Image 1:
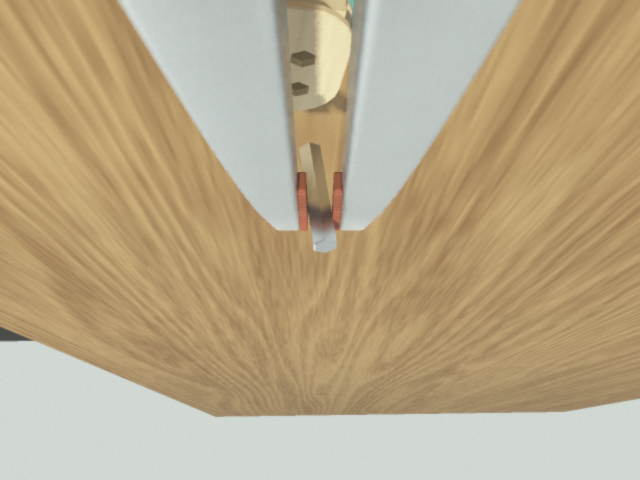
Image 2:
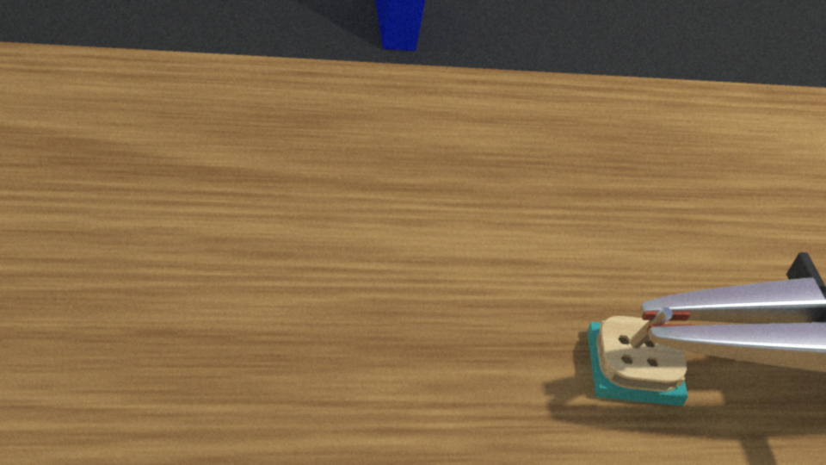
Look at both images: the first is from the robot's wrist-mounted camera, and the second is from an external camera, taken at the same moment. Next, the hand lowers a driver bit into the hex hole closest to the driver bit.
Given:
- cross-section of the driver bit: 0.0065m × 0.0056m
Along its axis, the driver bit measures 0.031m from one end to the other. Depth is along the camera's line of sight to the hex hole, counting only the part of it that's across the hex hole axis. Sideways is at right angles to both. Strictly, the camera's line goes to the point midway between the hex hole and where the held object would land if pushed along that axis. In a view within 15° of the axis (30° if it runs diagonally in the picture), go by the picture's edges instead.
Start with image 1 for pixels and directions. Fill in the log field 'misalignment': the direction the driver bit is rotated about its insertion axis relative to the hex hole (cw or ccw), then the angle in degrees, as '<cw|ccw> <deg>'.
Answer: ccw 8.2

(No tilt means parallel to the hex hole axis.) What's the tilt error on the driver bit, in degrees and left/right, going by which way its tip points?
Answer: 6.5° left

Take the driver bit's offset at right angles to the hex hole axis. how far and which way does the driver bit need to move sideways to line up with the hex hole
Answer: 3.3 mm left

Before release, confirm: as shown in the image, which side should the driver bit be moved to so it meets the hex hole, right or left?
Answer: Left

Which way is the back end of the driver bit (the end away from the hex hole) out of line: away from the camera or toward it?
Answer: Toward it

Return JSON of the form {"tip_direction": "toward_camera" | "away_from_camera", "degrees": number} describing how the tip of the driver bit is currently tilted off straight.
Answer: {"tip_direction": "away_from_camera", "degrees": 13.6}

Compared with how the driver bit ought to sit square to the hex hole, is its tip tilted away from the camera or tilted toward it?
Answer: Away from the camera

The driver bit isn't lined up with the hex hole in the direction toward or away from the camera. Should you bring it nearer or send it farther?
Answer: Nearer

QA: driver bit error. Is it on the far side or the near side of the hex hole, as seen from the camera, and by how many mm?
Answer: Far side, 2.5 mm

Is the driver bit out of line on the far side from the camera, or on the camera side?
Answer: On the far side from the camera, 2.5 mm.
